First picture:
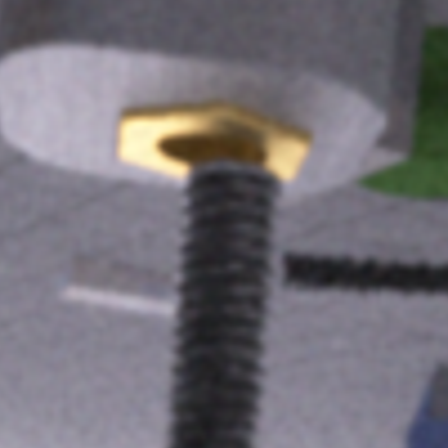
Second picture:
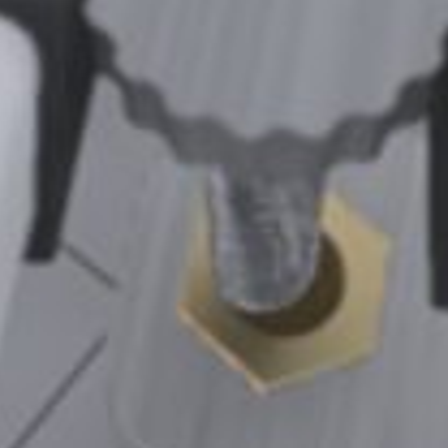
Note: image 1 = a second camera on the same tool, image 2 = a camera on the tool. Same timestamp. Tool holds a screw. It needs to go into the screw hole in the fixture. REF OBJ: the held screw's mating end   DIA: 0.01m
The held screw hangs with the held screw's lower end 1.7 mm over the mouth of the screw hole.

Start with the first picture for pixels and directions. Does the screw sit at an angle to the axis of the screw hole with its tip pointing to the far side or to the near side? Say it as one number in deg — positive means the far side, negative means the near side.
+0.1
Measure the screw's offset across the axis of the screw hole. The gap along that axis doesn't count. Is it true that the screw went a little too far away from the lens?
Yes
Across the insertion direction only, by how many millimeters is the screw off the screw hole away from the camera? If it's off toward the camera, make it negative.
+0.8 mm
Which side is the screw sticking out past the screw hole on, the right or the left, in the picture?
right
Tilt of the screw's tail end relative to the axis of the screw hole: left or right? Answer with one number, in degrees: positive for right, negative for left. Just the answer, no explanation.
+1.4
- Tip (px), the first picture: (233, 175)
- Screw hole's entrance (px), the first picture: (211, 152)
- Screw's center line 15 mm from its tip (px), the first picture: (220, 327)
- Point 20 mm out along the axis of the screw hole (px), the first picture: (189, 356)
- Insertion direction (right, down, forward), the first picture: [0.11, -0.99, 0.02]
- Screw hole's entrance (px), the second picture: (285, 276)
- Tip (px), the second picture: (261, 258)
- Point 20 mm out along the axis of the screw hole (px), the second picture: (297, 210)
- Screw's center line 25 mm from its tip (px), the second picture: (265, 171)
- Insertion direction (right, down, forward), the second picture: [-0.03, 0.51, 0.86]
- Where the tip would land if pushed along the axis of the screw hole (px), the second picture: (260, 263)
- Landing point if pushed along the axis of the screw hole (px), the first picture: (235, 157)
